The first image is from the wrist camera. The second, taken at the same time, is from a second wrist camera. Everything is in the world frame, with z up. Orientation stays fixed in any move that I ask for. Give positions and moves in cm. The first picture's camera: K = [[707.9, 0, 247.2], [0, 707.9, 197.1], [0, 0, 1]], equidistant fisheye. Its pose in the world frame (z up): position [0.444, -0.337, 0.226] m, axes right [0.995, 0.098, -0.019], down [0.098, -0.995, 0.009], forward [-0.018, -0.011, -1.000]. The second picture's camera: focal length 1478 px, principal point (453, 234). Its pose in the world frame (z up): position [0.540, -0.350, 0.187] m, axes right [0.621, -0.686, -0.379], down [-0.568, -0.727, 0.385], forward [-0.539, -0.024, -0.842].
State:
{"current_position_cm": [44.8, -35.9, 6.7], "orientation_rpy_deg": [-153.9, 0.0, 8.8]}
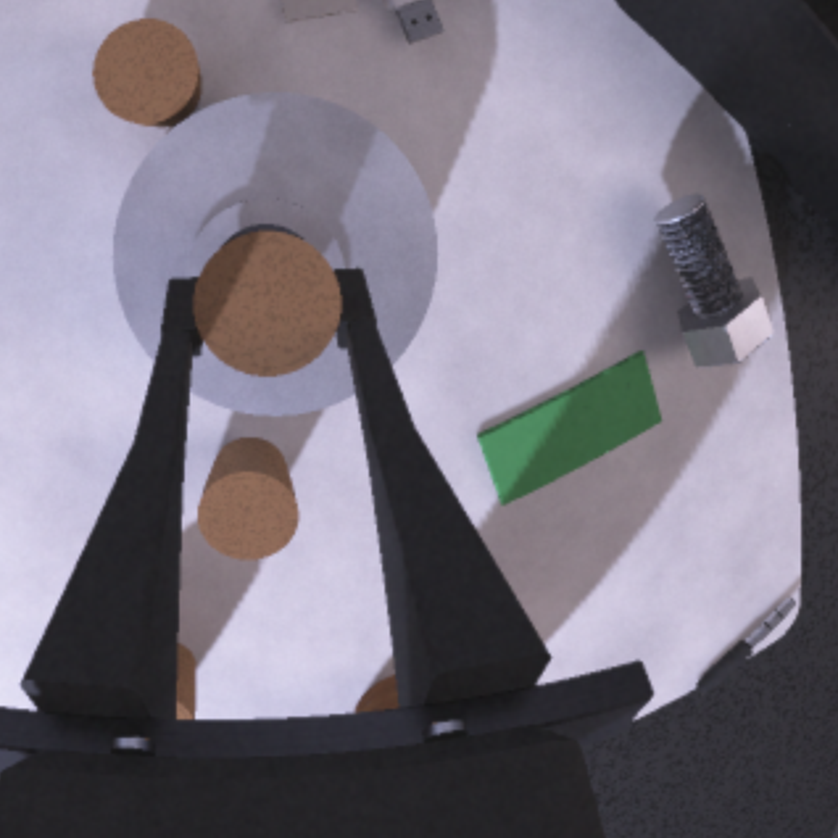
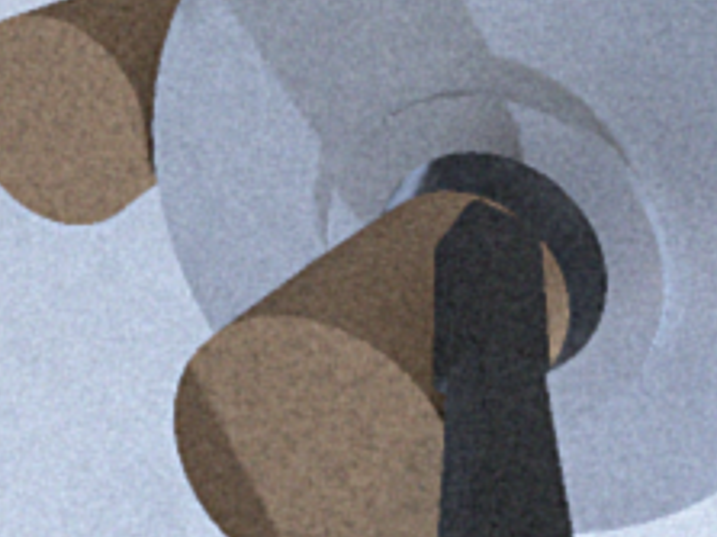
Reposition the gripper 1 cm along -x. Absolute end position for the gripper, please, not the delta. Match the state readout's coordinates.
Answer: [43.8, -35.9, 6.7]
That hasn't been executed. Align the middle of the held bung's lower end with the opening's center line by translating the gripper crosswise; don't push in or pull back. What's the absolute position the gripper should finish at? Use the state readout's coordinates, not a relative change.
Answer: [44.8, -35.9, 6.7]
